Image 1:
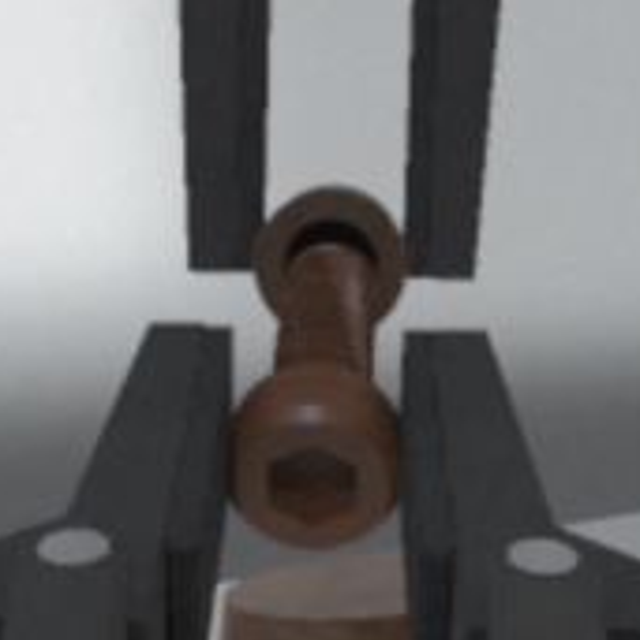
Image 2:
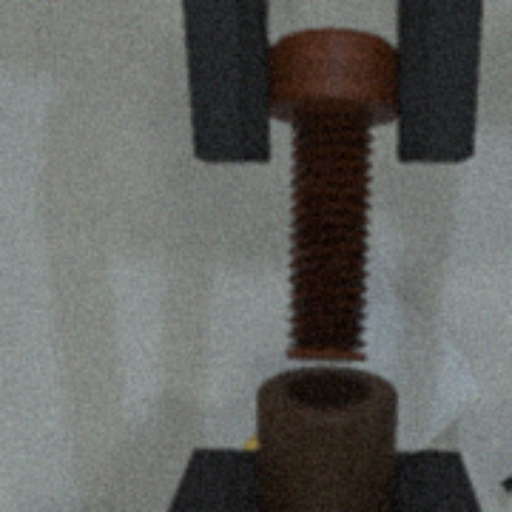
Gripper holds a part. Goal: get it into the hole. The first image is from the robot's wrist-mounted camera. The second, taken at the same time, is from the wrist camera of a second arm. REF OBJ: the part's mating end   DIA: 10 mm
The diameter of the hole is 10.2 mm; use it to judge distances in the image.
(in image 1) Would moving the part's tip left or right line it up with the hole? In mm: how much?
Left, 0.1 mm
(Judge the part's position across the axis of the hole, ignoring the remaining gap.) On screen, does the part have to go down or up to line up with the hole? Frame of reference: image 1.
Up
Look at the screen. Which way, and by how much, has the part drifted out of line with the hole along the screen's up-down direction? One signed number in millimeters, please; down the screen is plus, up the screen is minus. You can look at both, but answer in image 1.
+1.7 mm
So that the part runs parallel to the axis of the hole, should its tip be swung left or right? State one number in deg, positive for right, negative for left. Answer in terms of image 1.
-1.7
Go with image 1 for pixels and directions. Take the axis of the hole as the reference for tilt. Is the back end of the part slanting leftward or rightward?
It slants leftward.
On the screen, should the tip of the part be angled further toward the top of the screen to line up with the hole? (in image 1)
No
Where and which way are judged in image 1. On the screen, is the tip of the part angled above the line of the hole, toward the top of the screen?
Yes
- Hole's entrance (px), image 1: [330, 265]
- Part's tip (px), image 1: [330, 283]
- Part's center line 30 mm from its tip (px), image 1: [316, 443]
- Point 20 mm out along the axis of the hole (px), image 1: [327, 279]
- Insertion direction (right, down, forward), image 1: [-0.01, -0.07, 1.00]
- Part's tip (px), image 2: [326, 359]
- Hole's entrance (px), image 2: [327, 390]
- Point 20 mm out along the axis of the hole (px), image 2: [328, 223]
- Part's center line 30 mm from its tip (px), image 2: [333, 103]
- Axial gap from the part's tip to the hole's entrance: 3.2 mm
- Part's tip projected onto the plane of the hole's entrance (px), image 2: [326, 385]
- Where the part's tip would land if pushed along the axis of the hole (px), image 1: [331, 281]
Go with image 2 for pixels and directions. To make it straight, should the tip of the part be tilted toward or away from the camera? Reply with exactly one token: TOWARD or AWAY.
AWAY
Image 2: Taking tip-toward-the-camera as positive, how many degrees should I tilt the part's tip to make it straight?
-24.4 degrees
